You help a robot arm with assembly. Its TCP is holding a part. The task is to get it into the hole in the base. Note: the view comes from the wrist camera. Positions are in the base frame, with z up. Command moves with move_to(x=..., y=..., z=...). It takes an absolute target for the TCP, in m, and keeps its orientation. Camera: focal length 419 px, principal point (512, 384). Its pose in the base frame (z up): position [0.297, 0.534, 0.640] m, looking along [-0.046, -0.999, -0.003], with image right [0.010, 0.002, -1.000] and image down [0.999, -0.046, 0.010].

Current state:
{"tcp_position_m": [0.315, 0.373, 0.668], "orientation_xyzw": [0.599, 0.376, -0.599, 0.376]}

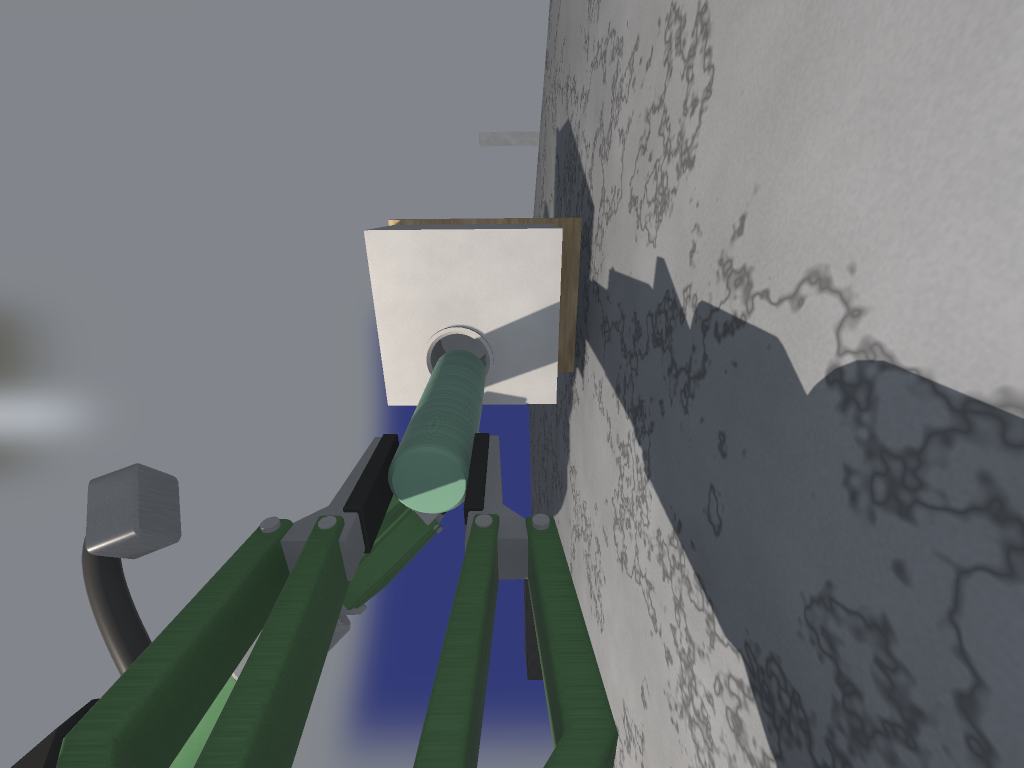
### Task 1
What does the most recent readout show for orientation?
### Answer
[0.599, 0.376, -0.599, 0.376]
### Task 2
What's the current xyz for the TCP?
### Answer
[0.315, 0.373, 0.668]
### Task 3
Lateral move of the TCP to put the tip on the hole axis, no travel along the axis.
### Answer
move_to(x=0.309, y=0.376, z=0.669)
